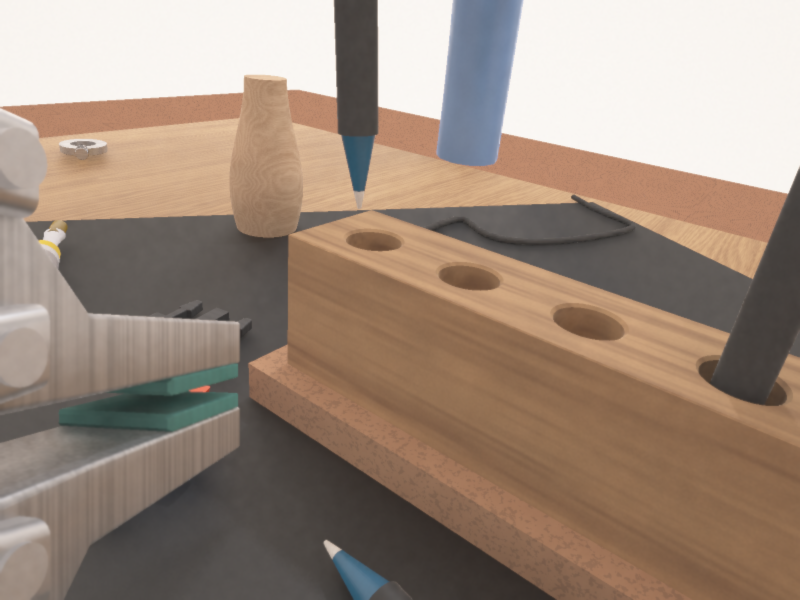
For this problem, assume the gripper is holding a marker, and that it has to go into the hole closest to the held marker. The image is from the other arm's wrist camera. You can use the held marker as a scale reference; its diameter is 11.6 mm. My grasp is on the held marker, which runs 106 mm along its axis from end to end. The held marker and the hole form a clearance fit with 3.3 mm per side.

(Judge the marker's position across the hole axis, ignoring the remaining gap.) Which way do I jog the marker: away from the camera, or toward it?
away
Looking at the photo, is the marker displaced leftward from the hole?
Yes
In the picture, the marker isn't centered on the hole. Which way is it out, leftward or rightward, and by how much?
Leftward, 5.3 mm
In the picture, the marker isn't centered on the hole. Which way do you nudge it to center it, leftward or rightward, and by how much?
Rightward, 5.3 mm
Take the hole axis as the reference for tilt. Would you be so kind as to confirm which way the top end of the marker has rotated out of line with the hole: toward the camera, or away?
Away
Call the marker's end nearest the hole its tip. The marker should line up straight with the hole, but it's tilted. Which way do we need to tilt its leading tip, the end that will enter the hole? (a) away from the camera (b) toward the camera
a
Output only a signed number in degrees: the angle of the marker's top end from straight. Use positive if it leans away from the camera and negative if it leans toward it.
3
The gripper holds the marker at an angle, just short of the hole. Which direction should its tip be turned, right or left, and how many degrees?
Left, 5 degrees
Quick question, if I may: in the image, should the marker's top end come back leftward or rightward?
It should come back 5° rightward.
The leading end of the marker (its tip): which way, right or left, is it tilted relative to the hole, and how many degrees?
Right, 5°
